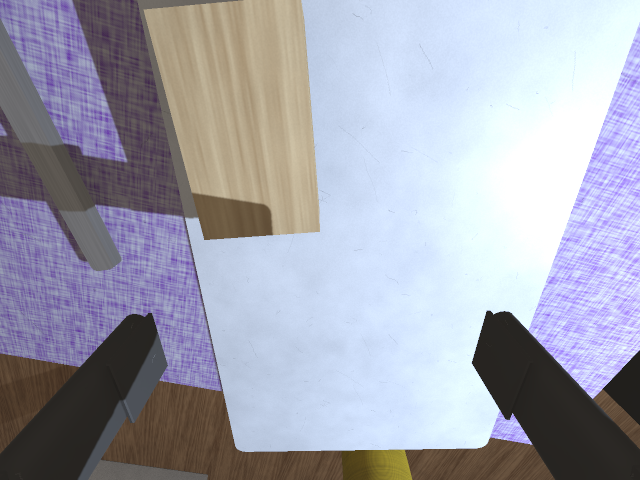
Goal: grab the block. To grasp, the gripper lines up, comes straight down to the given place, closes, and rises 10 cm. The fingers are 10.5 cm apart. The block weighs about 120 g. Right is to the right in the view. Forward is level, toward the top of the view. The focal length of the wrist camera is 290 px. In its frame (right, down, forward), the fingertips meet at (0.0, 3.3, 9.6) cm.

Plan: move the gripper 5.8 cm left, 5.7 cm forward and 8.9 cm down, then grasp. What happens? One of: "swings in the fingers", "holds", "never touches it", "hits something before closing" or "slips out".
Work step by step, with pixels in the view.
Open fingertips: (108, 134) and (308, 133)
Their height above the table: 1.0 cm
Way in: a finger hits the block at (309, 162).
Answer: hits something before closing

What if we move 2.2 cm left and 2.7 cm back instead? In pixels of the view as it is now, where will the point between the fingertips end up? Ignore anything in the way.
(260, 395)

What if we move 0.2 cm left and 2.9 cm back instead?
(313, 398)

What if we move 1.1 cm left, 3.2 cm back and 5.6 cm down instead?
(299, 310)
